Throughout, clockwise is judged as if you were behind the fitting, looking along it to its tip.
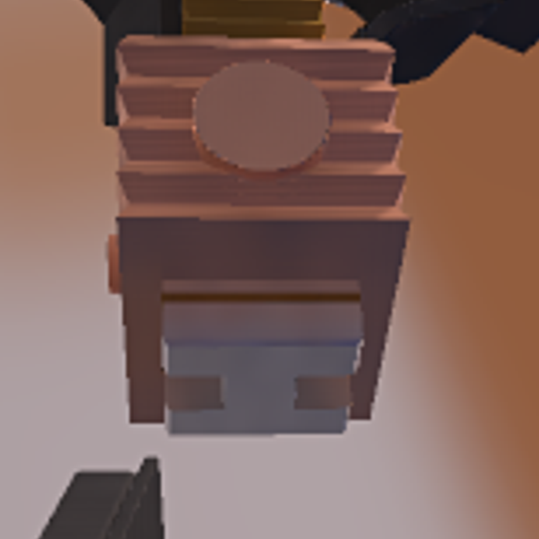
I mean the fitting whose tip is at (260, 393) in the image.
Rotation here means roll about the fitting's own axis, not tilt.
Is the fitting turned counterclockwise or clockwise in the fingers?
Clockwise

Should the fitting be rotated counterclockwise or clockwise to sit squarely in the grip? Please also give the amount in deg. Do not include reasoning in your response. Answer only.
27.3° counterclockwise
